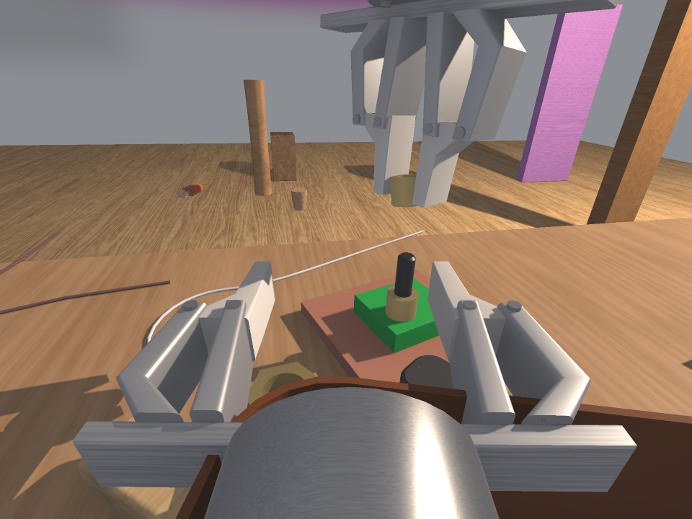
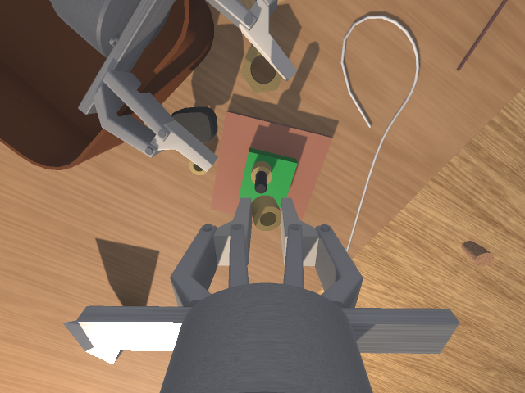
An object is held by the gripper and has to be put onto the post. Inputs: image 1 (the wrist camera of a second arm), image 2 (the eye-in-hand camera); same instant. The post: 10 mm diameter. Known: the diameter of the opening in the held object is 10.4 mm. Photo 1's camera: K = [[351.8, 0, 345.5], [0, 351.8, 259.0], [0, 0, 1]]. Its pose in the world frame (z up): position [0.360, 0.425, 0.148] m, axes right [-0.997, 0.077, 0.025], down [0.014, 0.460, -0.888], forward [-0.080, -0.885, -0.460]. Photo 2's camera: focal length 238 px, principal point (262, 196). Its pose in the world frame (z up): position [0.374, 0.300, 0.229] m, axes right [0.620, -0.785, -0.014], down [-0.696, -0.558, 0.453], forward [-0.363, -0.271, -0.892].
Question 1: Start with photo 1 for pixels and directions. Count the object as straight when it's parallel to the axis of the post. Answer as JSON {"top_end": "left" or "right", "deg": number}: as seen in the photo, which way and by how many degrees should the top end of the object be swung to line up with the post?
{"top_end": "right", "deg": 8}

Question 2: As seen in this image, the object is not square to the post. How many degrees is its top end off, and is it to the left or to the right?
8 degrees, to the left

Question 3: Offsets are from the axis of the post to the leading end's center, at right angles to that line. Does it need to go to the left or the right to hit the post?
right

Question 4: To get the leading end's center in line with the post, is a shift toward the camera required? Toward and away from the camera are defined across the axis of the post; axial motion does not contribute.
yes

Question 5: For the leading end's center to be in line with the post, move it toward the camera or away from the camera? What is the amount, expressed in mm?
1.5 mm toward

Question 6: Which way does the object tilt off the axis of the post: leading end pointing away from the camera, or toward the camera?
toward

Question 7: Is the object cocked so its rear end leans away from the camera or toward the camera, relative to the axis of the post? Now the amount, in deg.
9° away
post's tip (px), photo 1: (407, 255)
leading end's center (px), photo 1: (409, 204)
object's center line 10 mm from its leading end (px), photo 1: (408, 184)
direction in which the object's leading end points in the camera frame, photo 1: [0.08, 0.95, 0.30]
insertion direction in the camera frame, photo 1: [-0.02, 0.89, 0.46]
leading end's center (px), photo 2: (263, 206)
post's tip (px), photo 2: (260, 188)
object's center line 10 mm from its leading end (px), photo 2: (266, 215)
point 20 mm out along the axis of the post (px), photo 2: (260, 200)
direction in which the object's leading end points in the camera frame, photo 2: [-0.18, -0.48, 0.86]
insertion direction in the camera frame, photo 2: [0.01, -0.45, 0.89]
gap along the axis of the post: 28.8 mm
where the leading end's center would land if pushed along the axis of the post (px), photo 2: (264, 188)
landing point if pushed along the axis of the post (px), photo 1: (403, 253)
